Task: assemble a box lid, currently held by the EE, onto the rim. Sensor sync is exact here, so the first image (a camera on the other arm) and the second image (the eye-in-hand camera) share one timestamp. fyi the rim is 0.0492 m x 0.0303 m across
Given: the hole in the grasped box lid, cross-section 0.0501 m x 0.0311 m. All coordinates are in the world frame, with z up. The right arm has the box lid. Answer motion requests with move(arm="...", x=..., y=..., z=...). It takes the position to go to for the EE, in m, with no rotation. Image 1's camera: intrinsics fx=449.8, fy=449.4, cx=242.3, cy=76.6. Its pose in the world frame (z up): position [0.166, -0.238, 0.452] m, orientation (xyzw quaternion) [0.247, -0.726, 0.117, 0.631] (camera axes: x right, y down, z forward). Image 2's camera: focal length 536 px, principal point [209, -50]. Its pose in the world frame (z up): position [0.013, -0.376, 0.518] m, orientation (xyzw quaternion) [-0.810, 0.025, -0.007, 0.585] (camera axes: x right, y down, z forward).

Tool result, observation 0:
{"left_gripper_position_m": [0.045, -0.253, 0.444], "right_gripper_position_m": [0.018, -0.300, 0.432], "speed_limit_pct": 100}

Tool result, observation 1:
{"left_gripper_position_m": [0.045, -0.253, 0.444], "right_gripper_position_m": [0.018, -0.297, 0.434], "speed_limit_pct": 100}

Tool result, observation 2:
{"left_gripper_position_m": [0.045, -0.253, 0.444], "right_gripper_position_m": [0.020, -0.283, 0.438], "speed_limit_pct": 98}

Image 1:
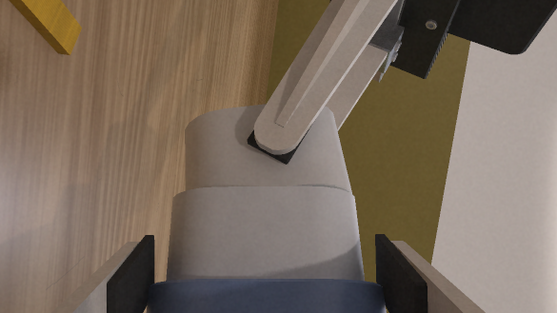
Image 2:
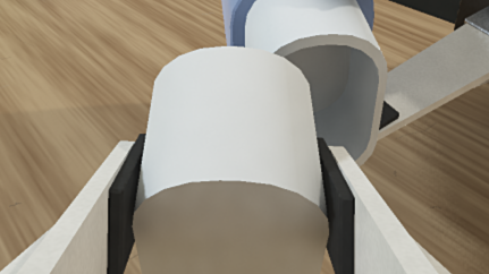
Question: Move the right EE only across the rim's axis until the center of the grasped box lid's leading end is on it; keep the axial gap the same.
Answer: move(arm="right", x=0.041, y=-0.283, z=0.437)
